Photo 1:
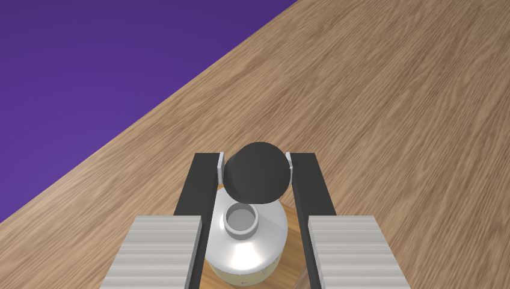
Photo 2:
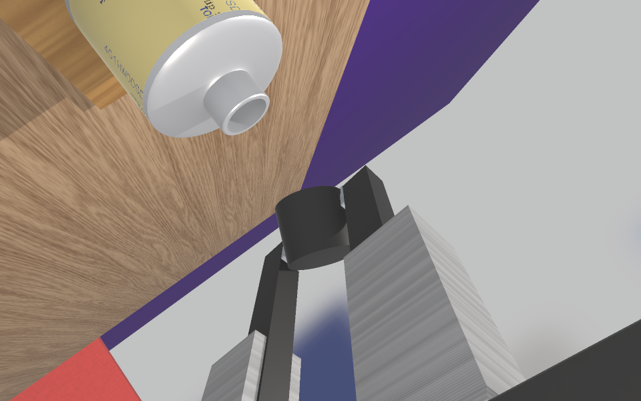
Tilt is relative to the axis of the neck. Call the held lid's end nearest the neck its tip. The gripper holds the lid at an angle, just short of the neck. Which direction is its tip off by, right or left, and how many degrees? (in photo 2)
Right, 22 degrees

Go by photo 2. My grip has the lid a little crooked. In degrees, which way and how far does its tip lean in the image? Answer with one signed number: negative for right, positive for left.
-22°

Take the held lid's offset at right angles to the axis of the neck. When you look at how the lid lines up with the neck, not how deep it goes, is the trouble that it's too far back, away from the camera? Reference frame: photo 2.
Yes

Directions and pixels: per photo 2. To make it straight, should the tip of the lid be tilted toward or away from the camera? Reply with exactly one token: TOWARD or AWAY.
TOWARD

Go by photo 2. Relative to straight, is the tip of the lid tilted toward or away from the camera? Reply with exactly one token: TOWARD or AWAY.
AWAY

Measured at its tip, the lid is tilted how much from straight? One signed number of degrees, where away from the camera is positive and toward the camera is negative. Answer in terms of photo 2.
+14°
